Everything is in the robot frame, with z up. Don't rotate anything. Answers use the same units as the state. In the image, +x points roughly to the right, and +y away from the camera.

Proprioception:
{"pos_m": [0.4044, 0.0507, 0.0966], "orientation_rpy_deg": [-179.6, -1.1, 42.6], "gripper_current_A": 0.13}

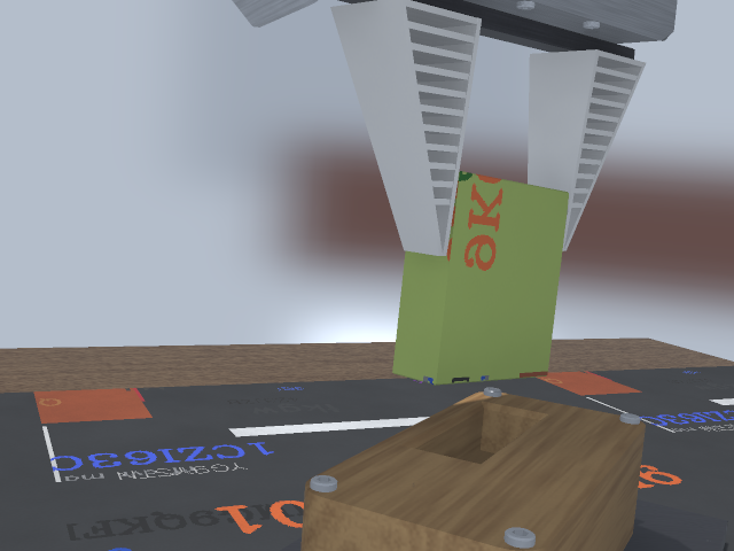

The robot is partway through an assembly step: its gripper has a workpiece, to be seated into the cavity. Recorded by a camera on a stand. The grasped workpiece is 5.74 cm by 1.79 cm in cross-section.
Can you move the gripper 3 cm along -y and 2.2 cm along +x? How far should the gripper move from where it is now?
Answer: [0.0220, -0.0300, 0.0000]

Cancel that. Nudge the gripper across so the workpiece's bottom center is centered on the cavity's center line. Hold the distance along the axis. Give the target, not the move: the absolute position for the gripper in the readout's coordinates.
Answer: [0.4051, 0.0324, 0.0966]
